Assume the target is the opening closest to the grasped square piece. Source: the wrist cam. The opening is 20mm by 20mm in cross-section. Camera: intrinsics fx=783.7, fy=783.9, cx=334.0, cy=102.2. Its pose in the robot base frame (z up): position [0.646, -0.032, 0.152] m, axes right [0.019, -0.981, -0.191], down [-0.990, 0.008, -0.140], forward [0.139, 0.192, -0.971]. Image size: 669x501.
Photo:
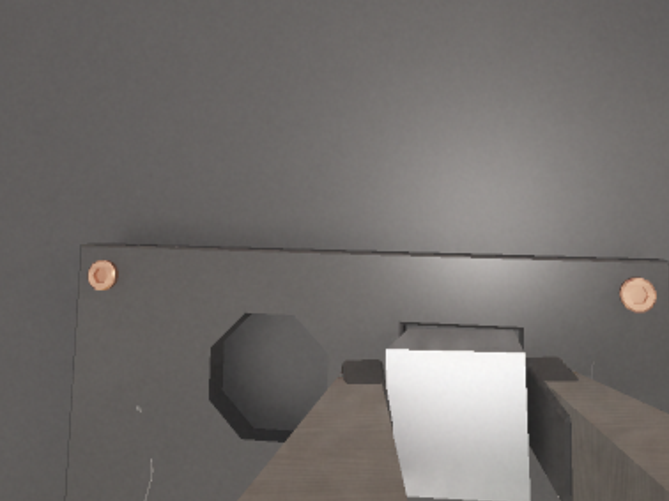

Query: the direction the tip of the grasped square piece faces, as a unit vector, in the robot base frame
[-0.06, 0.01, -1.00]

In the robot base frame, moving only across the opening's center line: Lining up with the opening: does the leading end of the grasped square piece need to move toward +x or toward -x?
-x

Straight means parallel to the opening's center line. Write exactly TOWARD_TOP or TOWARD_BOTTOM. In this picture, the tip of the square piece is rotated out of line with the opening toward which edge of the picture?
TOWARD_BOTTOM

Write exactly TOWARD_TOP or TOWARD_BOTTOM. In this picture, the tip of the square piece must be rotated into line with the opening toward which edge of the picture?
TOWARD_TOP

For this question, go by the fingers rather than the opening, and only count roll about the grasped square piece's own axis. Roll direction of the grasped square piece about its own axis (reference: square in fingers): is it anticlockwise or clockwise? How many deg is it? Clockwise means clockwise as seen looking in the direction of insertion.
Clockwise, 1 deg

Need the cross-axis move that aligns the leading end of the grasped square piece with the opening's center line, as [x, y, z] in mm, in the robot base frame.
[-1.2, 0.3, 0.0]

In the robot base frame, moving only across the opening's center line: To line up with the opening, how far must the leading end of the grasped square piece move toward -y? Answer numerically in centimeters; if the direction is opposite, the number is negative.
-0.03

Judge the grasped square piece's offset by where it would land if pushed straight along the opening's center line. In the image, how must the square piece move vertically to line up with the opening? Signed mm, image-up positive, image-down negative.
-1.2 mm

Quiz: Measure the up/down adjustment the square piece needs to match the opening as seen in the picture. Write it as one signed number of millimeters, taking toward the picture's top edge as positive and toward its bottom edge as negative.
-1.2 mm

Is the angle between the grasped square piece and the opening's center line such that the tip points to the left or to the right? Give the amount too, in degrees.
Left, 1 deg

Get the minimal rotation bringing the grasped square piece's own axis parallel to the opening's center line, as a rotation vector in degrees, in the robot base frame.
[-1, -3, 0]

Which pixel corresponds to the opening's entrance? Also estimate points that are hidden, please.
[460, 388]

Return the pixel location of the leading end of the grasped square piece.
[462, 384]

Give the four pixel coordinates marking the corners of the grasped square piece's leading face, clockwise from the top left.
[408, 328], [514, 330], [518, 443], [409, 437]

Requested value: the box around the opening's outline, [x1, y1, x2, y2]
[401, 325, 522, 455]

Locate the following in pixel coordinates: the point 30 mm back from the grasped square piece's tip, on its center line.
[456, 419]

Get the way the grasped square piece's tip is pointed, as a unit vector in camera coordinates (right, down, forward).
[0.18, 0.19, 0.96]

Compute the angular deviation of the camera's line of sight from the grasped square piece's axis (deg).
8 deg

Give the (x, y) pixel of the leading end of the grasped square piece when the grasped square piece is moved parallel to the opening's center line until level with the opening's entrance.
[462, 381]

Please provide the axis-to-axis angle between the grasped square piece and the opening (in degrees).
3 deg
